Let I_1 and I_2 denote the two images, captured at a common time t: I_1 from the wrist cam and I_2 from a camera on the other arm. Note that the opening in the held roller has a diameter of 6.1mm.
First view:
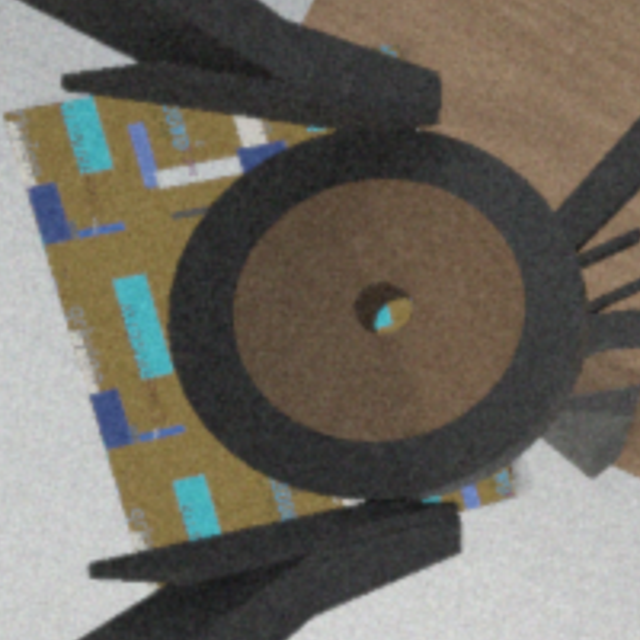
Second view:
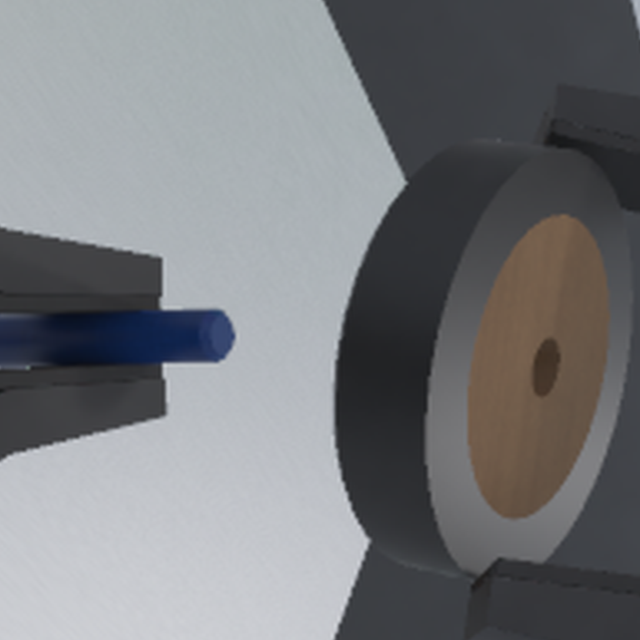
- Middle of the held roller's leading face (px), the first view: (403, 323)
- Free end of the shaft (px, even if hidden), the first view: (455, 338)
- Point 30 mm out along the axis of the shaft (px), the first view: (401, 345)
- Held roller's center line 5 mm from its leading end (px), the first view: (393, 315)
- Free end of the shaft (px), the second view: (223, 335)
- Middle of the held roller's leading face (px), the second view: (460, 352)
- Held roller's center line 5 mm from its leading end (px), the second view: (503, 359)
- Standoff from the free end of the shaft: 28 mm
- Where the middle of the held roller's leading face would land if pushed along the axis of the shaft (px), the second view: (218, 358)
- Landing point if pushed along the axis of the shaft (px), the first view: (452, 320)
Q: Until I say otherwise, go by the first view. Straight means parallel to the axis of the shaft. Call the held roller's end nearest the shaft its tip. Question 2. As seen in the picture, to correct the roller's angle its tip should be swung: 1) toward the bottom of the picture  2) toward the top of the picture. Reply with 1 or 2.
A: 2
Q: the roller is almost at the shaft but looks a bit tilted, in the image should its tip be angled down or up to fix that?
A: its tip should be angled up.
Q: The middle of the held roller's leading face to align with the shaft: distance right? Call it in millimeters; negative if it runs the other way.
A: 0
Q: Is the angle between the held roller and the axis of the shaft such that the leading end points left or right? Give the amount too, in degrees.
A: 0.5° left
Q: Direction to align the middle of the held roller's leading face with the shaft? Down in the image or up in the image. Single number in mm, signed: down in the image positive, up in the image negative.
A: 3
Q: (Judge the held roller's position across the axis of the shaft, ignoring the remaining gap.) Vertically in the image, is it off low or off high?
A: High
